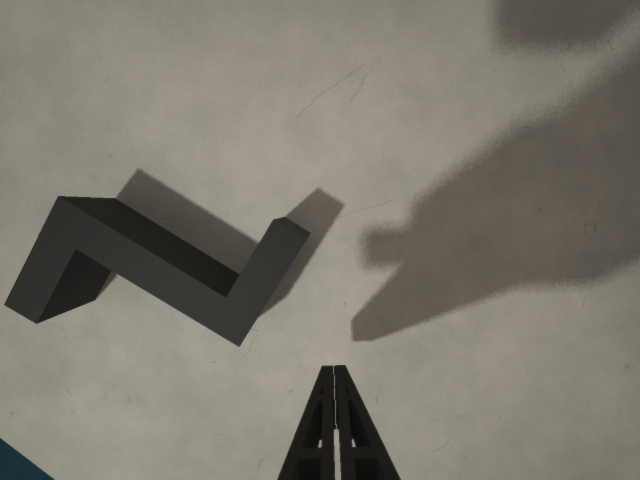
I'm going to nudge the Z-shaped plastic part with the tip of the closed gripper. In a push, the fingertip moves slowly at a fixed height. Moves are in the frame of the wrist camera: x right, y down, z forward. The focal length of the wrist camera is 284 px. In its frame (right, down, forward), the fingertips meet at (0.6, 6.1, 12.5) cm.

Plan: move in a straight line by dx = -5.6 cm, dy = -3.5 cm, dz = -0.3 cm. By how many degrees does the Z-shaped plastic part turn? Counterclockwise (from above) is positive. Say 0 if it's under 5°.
0

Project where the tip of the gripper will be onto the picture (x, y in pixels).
(204, 300)

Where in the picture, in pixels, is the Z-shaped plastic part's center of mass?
(171, 265)

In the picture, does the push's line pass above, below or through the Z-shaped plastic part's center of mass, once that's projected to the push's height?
Through it

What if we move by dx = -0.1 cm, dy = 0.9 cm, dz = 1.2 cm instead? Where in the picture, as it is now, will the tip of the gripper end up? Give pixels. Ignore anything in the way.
(329, 383)

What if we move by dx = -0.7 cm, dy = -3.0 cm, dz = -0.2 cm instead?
(317, 310)

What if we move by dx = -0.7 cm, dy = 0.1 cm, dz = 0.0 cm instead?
(318, 379)

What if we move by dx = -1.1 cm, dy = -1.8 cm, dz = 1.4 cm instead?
(310, 327)

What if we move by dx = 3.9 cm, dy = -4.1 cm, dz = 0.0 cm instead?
(422, 283)

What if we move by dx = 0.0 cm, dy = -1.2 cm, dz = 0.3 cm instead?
(333, 348)
